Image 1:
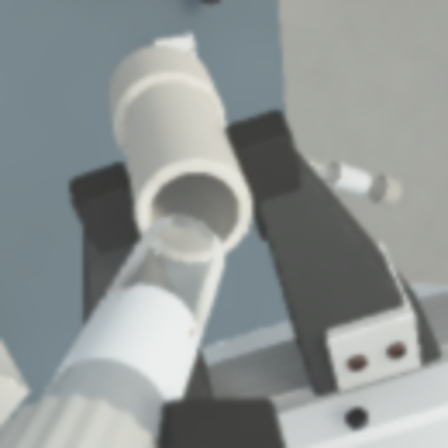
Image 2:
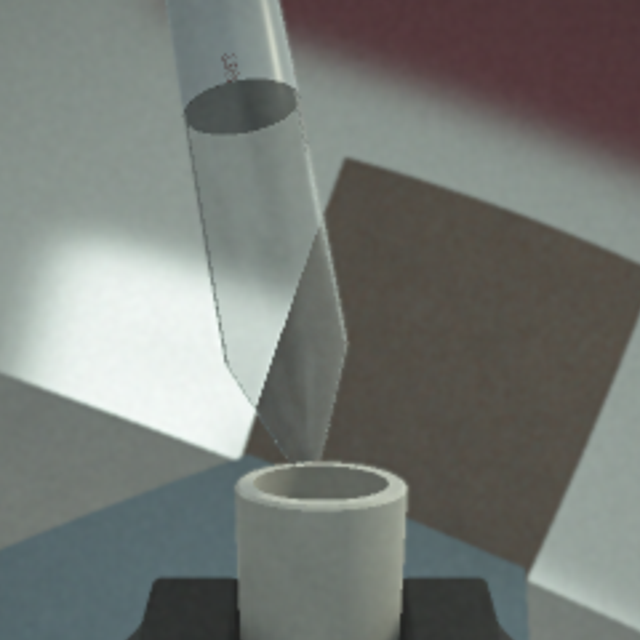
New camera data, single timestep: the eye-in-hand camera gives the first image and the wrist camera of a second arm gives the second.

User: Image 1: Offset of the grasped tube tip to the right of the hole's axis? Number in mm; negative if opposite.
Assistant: -1.3

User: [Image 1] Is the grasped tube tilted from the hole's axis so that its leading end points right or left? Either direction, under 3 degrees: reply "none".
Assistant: Right

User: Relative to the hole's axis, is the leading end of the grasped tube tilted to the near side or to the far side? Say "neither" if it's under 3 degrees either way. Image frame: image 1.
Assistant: Far side

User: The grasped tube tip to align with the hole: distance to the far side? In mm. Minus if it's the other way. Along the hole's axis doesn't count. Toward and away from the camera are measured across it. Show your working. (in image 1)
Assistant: Image 1: leading end at [191, 234], hole at [194, 213]
Image 2: leading end at [305, 462], hole at [321, 481]
Let g be the gap along the axis, d the offset away from image 1's camera, and s the offset to the right in image 1
s ≈ -1.3 mm
In image 1 it looks 2.9 mm out along the axis: 0.46 g + 0.89 d + 0.01 s = 2.9
In image 2 it looks 1.8 mm out along the axis: 0.97 g - 0.26 d - 0.02 s = 1.8
Solving: g = 2.4 mm, d = 2.0 mm
Answer: -2.0

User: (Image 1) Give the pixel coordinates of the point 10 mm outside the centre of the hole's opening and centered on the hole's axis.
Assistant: [203, 245]

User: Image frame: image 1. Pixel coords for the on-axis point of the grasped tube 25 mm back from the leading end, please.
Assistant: [163, 293]

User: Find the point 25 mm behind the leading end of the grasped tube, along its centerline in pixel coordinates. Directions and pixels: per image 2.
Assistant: [262, 221]

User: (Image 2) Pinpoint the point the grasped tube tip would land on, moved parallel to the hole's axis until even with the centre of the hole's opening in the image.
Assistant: [305, 486]

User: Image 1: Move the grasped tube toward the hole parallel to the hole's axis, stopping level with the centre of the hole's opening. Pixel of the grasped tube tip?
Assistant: [189, 227]

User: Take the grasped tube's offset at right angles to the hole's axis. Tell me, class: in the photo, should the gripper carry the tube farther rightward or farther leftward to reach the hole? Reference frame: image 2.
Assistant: It should carry it farther rightward.

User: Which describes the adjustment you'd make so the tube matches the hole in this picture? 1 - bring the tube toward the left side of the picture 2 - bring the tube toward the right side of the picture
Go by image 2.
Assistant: 2

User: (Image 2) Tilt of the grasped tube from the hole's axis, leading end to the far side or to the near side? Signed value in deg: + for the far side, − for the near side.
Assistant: -15

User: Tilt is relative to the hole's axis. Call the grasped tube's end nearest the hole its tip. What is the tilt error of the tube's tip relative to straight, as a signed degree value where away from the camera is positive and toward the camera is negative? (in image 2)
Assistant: -15°
